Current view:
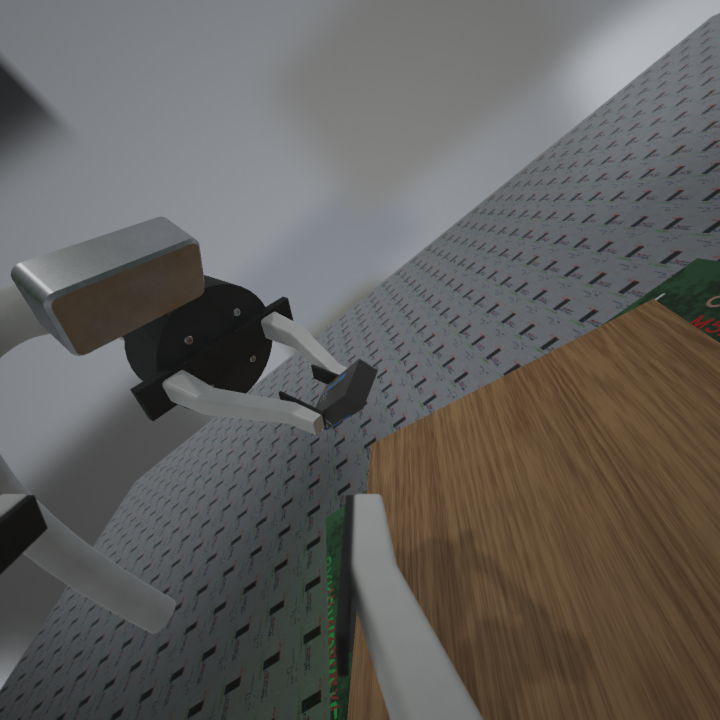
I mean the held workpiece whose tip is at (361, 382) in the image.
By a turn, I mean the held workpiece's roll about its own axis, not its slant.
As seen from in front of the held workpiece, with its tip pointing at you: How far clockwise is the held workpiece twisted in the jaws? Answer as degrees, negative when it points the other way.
-20
